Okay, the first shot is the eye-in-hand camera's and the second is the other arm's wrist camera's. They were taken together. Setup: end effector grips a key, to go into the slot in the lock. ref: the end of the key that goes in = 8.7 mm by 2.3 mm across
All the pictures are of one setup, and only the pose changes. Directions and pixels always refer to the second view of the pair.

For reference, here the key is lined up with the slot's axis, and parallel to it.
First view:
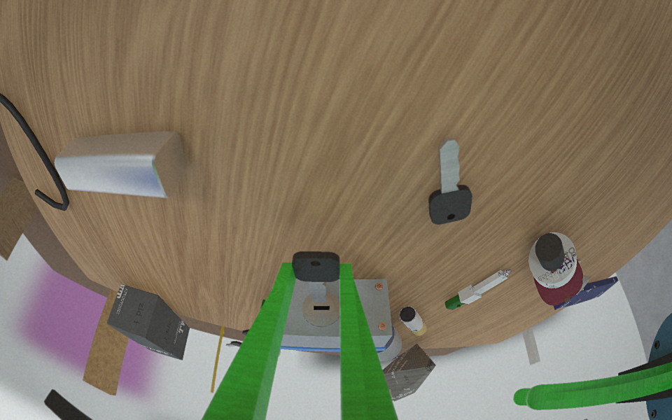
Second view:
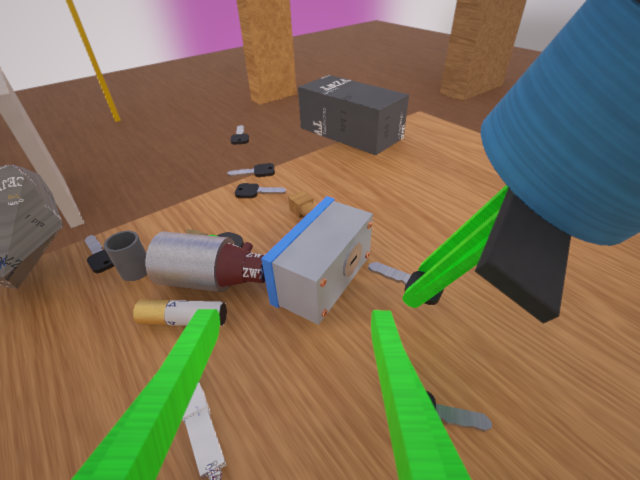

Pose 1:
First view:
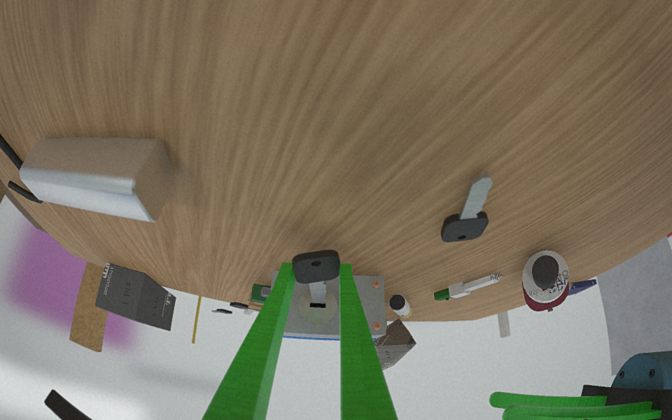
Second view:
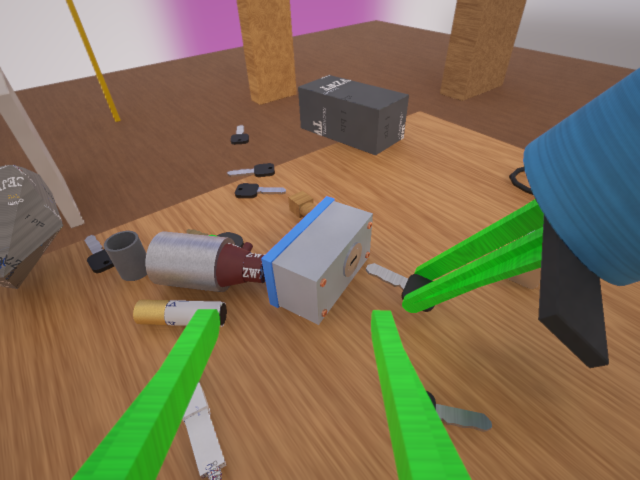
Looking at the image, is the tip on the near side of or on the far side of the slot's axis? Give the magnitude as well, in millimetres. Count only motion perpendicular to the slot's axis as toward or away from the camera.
near side, 0.3 mm

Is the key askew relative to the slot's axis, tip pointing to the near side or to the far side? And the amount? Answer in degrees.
near side, 12 degrees

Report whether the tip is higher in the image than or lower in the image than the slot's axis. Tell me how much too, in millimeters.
lower, 1.4 mm

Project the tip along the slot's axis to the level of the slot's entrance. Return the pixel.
(352, 262)
